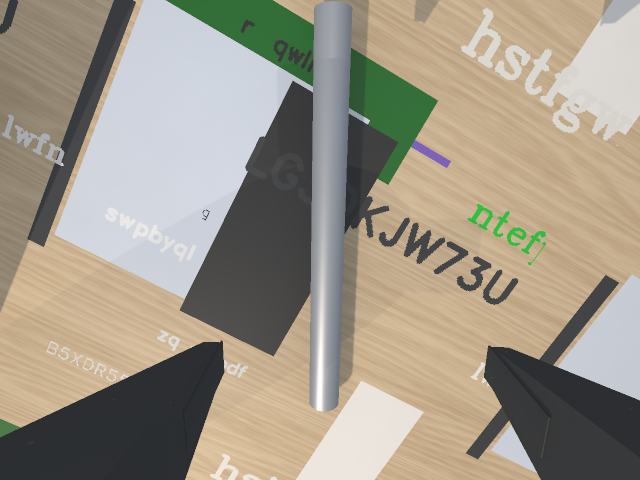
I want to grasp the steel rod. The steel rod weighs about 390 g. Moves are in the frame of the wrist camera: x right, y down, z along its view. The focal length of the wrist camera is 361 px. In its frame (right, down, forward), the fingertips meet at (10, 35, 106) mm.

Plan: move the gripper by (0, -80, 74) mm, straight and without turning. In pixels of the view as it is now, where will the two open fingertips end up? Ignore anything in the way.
(263, 148) and (417, 150)

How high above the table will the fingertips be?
10 mm

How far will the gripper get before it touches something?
All the way

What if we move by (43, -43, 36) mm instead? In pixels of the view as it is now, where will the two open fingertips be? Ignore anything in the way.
(358, 217) and (553, 220)

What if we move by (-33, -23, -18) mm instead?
(69, 286) and (385, 292)
